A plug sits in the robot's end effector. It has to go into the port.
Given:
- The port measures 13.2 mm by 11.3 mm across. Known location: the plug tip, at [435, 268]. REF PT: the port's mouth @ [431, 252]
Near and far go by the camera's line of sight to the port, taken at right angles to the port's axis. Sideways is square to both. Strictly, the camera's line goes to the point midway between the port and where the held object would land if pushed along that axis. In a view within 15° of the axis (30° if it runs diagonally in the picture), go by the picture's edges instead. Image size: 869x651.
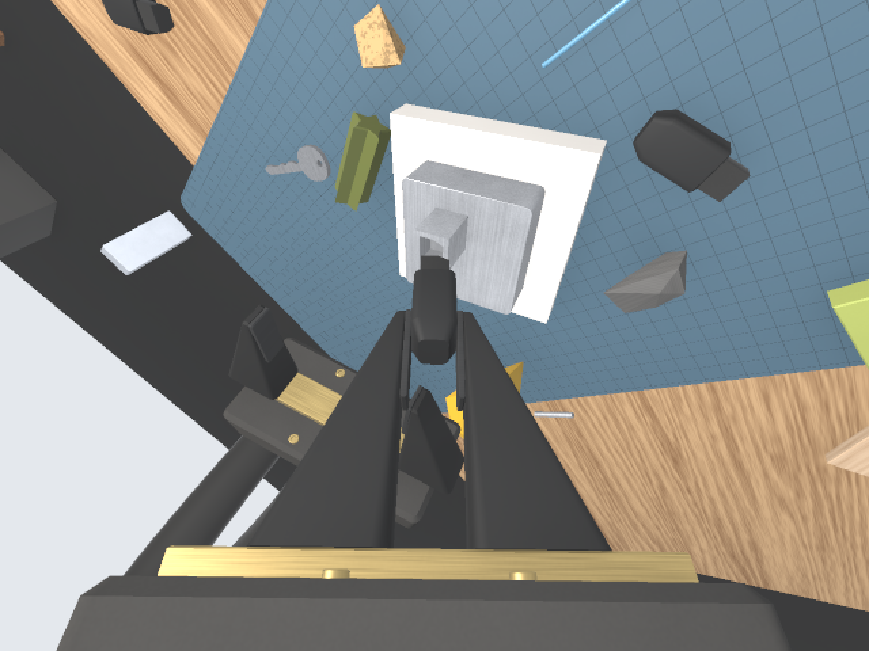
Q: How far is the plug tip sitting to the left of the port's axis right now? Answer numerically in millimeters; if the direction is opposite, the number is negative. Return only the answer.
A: -5
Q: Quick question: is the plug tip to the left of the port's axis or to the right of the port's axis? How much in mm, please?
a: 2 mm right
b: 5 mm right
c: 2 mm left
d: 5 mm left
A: b
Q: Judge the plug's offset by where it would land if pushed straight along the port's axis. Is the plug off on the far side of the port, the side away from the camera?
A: No
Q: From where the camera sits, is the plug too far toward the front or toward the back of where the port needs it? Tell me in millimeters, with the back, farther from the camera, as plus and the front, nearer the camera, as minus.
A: -14 mm
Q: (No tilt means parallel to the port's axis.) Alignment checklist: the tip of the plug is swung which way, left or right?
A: left
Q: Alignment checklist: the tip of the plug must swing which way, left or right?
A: right
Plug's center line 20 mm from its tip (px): [434, 305]
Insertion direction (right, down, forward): [0.43, -0.65, 0.63]
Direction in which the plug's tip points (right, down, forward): [0.01, -0.73, 0.68]
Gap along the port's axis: 21 mm
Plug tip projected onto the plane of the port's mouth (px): [457, 240]
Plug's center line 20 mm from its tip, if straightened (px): [409, 300]
